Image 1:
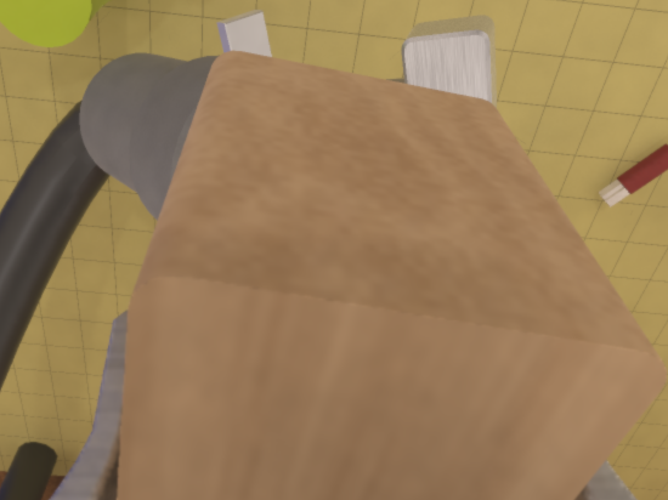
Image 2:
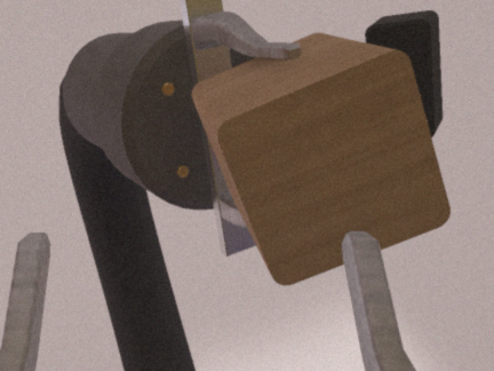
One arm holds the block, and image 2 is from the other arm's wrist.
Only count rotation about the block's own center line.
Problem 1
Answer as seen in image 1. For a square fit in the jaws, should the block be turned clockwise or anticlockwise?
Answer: anticlockwise

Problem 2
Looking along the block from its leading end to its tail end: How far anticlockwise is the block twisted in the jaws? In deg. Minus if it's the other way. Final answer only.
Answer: 12

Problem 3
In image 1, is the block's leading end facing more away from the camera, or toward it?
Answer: away

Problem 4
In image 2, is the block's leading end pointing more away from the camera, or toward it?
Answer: toward

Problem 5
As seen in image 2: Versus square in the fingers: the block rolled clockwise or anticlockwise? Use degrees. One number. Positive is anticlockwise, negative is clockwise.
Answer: 12
